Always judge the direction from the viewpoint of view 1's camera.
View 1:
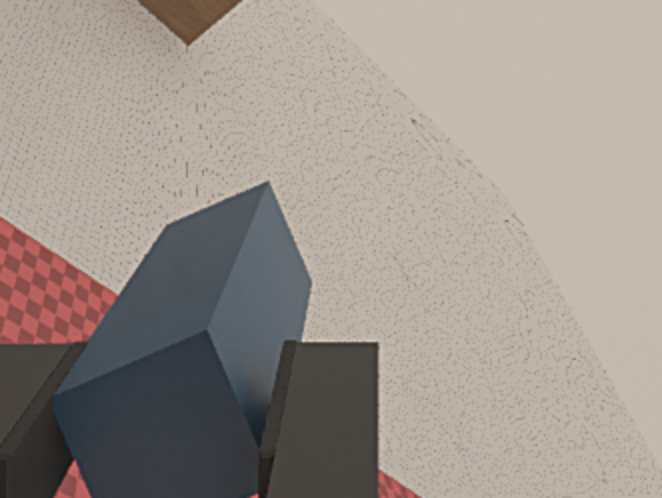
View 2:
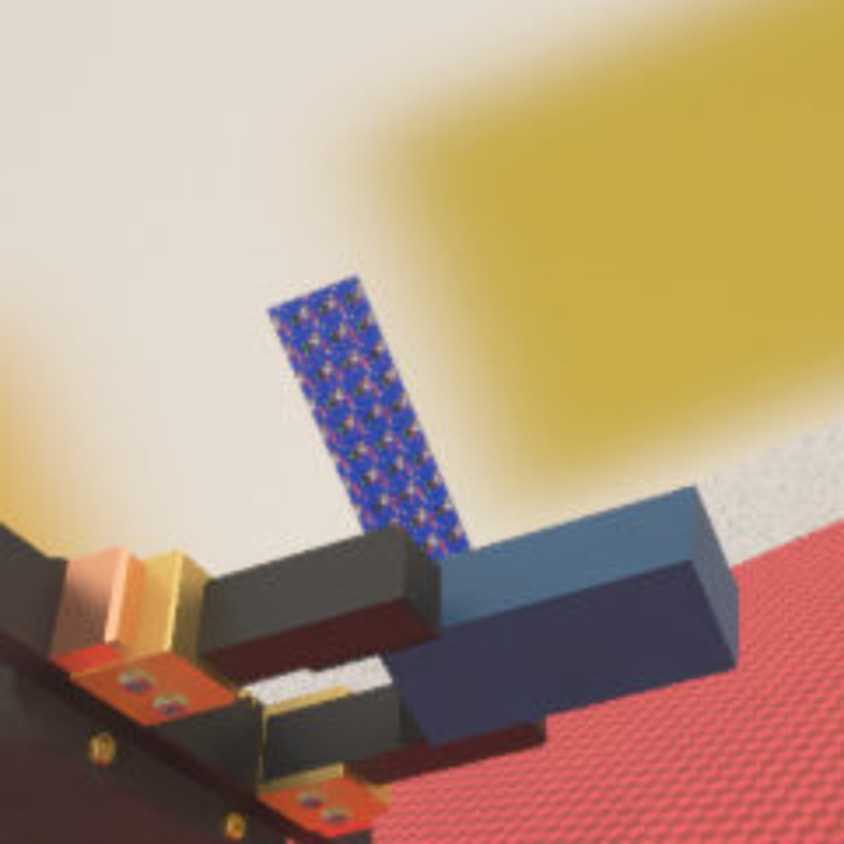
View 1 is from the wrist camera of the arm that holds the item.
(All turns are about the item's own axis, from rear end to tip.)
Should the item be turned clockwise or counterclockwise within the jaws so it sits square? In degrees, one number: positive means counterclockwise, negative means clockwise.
-23
